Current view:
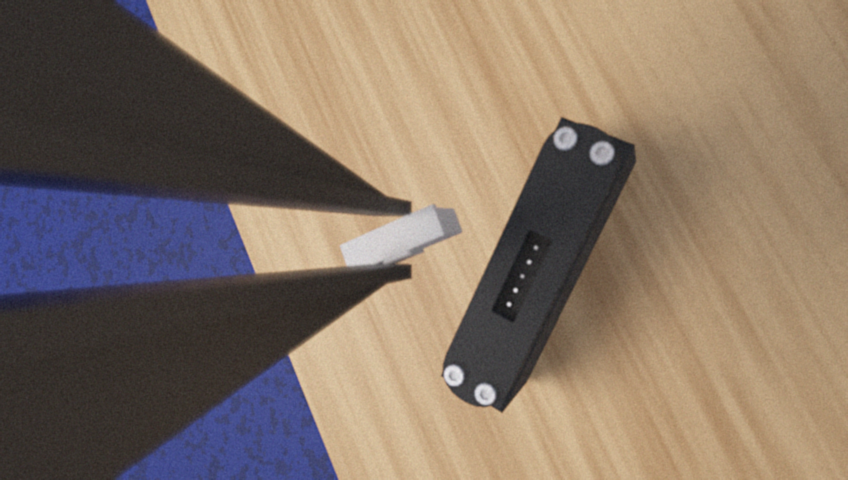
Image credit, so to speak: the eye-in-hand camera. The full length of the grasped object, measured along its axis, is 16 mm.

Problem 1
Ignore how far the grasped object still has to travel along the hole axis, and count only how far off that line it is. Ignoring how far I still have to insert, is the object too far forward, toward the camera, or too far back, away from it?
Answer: It's too far back.
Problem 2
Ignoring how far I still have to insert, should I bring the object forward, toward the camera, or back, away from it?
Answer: I should bring it forward.
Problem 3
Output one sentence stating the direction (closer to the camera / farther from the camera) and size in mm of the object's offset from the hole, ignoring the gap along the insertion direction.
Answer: The object is 22 mm farther from the camera.
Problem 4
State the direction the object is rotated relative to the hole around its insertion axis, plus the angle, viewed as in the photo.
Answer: clockwise, 43.5°
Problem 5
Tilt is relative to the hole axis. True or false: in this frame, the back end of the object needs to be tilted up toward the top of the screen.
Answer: True
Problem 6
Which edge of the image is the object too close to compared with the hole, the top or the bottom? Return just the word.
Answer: top
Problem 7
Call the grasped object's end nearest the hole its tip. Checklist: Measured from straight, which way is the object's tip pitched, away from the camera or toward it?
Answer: The tip is pitched 1.5° toward the camera.
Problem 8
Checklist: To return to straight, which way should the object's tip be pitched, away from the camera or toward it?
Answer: The tip should be pitched 1.5° away from the camera.
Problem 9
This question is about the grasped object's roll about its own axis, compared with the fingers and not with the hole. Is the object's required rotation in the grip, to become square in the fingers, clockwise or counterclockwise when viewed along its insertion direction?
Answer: Clockwise
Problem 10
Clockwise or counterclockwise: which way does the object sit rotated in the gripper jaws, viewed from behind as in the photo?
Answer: Counterclockwise
